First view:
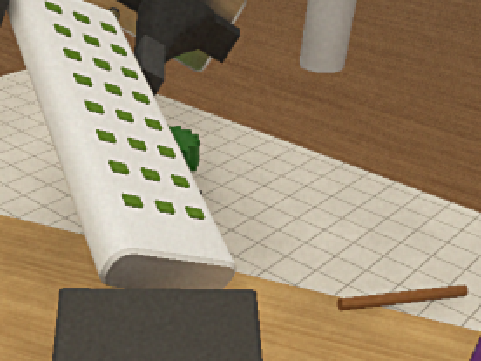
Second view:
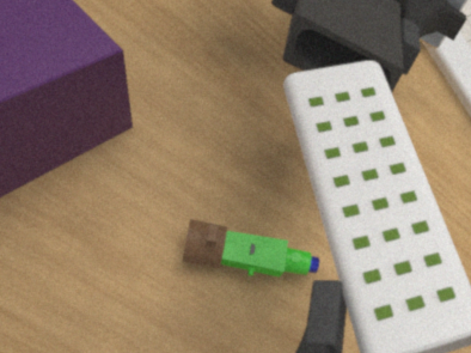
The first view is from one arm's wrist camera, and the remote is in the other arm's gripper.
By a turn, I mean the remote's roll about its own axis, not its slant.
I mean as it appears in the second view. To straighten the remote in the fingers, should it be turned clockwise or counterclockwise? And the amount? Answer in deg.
1.6 degrees counterclockwise
